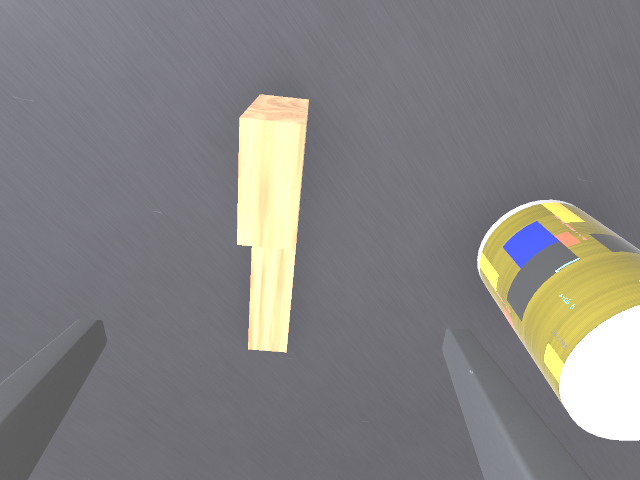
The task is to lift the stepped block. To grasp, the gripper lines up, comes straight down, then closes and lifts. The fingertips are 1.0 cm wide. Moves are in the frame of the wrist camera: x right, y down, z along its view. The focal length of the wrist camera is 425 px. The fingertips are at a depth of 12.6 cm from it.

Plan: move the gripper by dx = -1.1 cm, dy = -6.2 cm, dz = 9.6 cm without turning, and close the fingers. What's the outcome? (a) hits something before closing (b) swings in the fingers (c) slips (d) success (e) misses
d

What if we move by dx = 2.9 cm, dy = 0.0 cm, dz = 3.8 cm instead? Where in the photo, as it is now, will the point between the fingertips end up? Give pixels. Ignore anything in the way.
(361, 312)

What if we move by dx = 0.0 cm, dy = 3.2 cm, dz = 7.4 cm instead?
(292, 368)
